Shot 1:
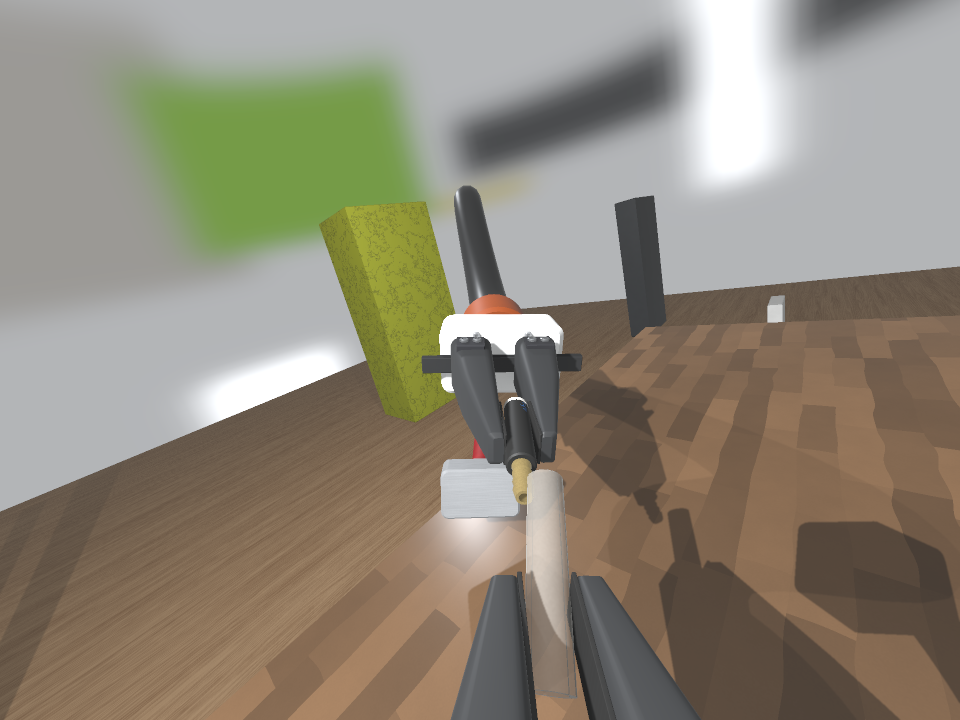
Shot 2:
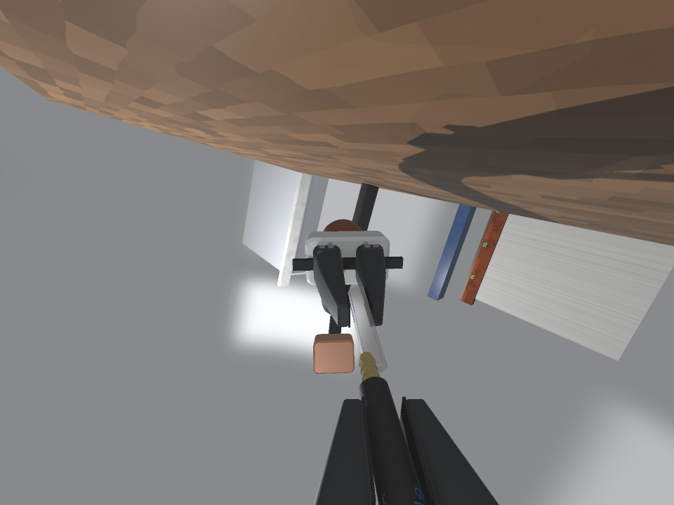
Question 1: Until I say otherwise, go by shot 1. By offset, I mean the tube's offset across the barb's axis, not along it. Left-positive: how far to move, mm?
7.6 mm

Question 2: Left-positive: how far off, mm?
-7.6 mm

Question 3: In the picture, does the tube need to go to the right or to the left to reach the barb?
It needs to go to the left.

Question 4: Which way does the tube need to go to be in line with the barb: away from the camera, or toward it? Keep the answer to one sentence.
It needs to go away from the camera.

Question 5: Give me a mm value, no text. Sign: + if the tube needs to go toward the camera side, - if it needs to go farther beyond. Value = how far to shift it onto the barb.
-9.2

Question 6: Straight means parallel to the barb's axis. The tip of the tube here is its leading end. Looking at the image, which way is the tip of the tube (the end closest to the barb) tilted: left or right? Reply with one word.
right

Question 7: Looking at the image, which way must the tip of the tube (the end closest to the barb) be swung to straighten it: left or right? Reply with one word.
left

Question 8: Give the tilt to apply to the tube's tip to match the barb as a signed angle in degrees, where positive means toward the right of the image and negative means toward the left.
-7°

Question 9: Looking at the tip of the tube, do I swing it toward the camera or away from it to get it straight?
Away

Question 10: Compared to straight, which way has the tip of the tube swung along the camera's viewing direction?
Toward the camera
